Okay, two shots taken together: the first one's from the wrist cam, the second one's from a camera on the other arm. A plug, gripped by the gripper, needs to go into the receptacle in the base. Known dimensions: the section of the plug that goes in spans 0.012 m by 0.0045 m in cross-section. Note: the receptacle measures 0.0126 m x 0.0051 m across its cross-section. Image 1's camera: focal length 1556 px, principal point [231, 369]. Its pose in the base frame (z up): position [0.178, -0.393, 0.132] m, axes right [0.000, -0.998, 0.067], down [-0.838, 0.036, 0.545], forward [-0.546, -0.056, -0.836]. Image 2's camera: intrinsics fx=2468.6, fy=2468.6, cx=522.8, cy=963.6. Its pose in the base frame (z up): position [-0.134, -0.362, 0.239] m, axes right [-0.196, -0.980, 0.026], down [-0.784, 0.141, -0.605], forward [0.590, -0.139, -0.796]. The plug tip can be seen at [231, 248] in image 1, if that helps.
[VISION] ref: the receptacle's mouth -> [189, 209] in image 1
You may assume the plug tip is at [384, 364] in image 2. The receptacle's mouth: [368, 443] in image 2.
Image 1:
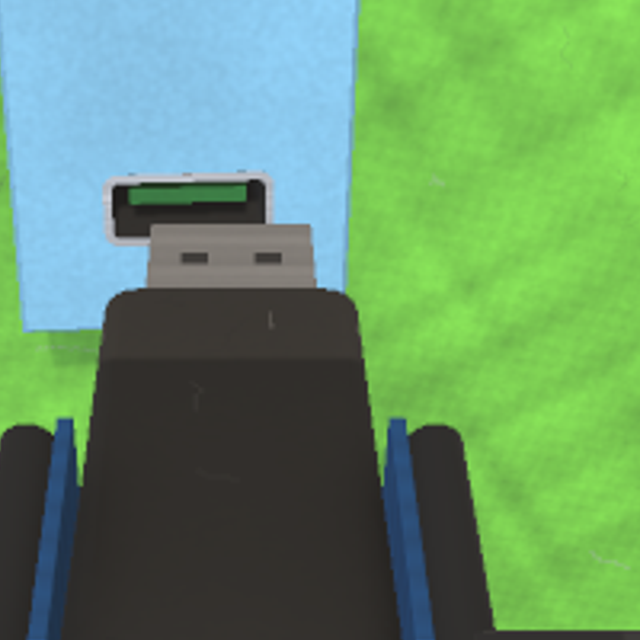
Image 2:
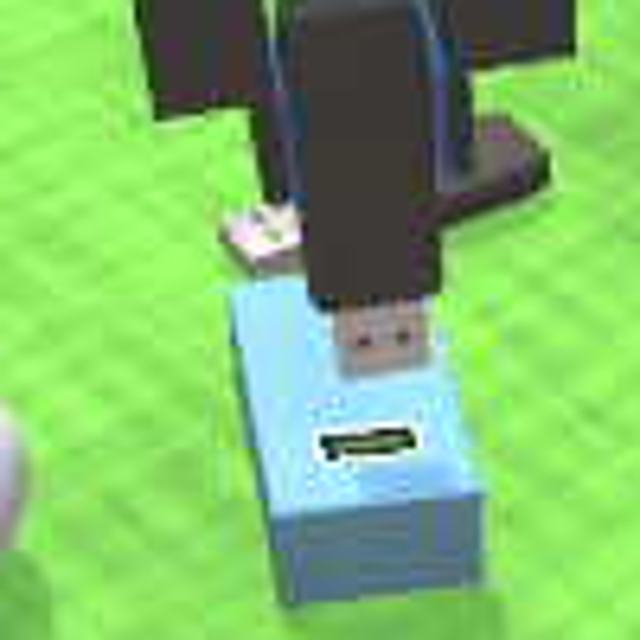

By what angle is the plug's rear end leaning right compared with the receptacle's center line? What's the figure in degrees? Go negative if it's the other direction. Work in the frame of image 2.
-3.9
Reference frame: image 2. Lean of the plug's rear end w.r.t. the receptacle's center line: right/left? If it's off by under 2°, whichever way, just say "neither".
Left
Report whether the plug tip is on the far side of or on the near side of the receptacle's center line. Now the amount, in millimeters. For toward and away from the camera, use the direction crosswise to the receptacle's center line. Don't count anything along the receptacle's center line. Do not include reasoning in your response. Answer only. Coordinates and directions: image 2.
Far side, 3 mm
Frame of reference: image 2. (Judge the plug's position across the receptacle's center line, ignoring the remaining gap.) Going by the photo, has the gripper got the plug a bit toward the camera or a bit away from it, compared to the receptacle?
A bit away from the camera, 3 mm.
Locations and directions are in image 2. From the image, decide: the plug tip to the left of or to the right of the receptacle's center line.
Right
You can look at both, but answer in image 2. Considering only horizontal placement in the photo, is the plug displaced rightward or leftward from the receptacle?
It's displaced rightward.
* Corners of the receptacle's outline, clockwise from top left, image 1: [111, 183], [265, 179], [264, 234], [113, 239]
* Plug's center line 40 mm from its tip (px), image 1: [231, 597]
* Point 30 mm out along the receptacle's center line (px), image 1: [209, 417]
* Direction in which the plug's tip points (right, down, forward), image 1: [0.00, -0.54, 0.84]
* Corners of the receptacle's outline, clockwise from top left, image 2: [319, 436], [411, 425], [418, 450], [324, 461]
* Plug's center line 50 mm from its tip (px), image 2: [346, 18]
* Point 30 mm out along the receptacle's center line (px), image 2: [362, 256]
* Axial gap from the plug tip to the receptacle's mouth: 11 mm
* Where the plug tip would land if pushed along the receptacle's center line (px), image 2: [385, 430]
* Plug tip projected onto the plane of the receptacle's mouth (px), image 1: [222, 183]
